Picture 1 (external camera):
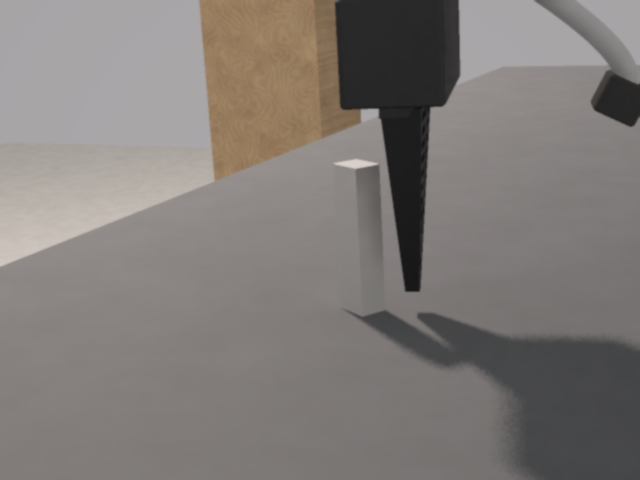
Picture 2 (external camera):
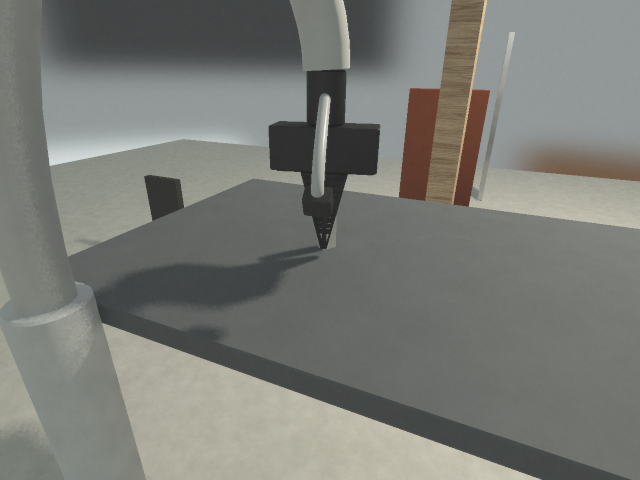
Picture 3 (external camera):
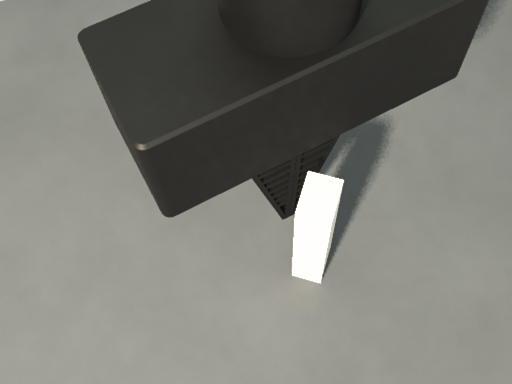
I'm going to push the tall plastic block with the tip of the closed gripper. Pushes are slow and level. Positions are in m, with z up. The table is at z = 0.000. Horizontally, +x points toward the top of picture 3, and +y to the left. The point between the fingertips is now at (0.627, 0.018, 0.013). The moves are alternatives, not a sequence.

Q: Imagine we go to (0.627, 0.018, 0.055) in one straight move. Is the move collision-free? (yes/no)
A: yes

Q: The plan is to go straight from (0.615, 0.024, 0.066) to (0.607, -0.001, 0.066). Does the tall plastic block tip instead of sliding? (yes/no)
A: yes

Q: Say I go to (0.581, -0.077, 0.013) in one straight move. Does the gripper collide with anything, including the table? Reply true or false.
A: true

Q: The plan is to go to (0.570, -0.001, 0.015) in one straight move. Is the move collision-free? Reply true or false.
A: false

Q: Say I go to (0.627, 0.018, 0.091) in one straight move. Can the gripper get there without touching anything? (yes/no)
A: yes

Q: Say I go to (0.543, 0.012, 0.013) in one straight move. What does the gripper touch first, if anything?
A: The tall plastic block
